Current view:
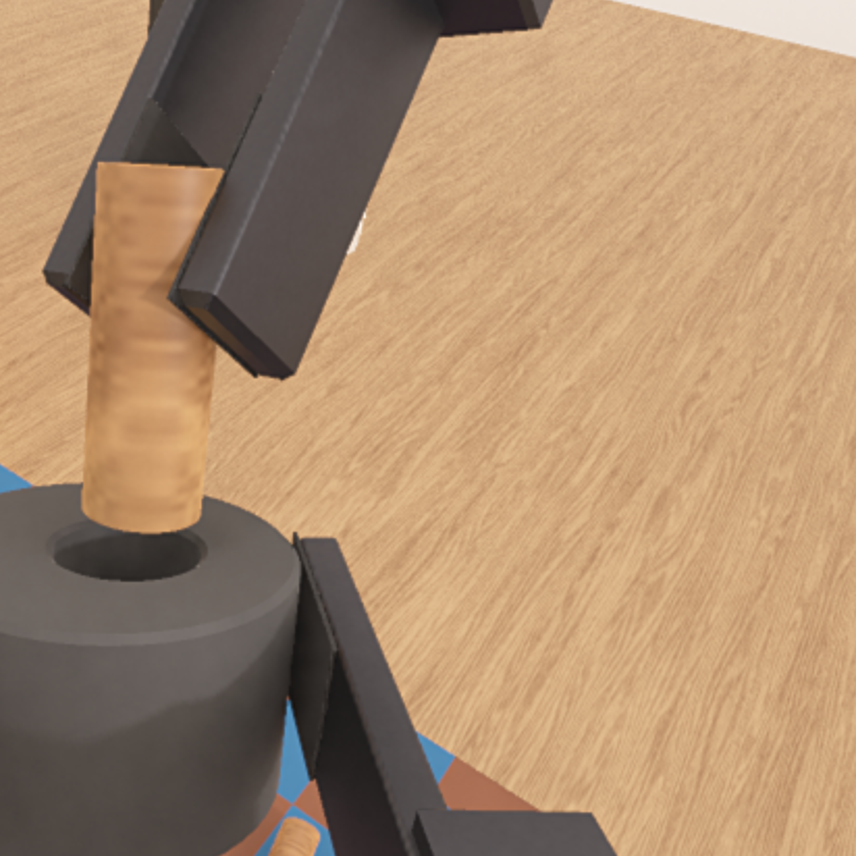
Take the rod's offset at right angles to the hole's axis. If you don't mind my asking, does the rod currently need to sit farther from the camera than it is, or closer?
closer

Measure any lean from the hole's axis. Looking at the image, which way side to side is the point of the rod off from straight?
Left

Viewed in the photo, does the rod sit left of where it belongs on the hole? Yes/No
No
